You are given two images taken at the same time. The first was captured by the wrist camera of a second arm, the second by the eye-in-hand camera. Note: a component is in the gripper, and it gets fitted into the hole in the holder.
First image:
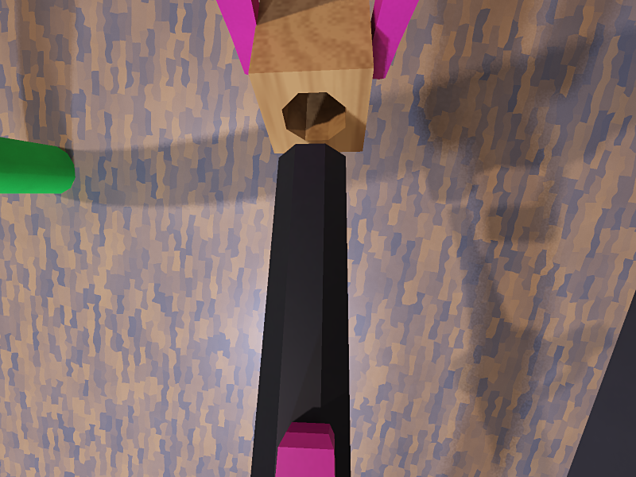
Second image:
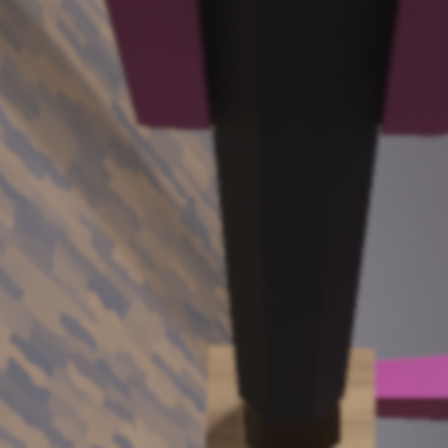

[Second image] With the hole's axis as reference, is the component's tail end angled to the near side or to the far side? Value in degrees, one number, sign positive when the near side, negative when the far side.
0
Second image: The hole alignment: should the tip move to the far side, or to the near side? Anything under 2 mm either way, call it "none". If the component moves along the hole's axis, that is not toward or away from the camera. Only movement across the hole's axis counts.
none
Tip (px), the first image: (313, 165)
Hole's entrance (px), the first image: (314, 118)
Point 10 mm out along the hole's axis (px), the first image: (313, 150)
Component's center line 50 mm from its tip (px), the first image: (305, 398)
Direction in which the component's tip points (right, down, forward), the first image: [0.02, -0.93, 0.36]
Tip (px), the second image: (291, 376)
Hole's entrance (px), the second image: (290, 422)
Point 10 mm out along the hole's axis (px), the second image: (291, 391)
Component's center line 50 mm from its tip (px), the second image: (296, 108)
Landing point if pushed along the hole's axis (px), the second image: (290, 422)
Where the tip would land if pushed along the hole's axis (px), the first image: (314, 118)
